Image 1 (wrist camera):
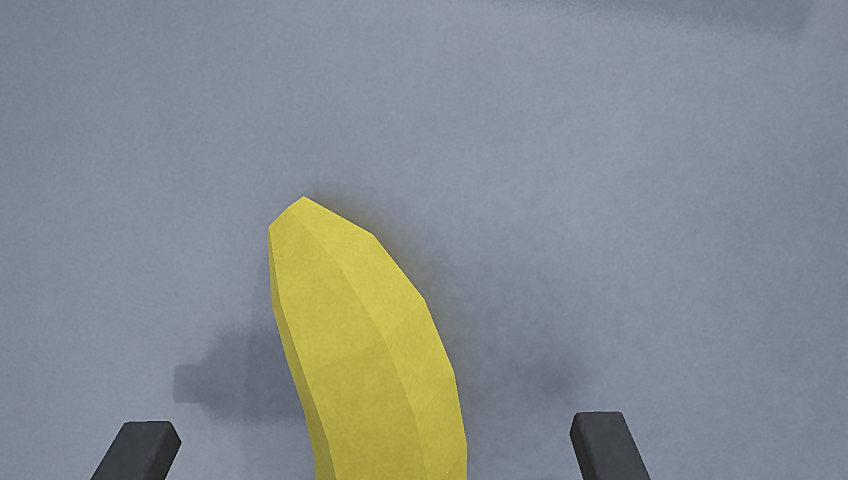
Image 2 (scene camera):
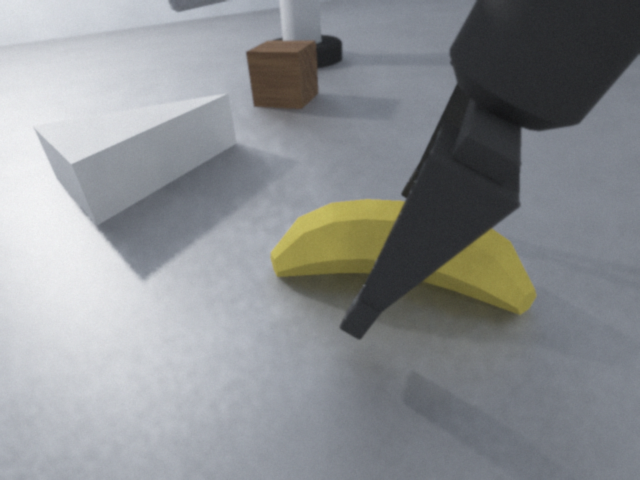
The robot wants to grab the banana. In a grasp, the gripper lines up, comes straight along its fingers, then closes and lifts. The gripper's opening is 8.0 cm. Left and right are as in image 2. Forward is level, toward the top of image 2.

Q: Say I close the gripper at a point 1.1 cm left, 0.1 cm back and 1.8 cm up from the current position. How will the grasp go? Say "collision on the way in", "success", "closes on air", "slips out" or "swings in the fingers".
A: closes on air
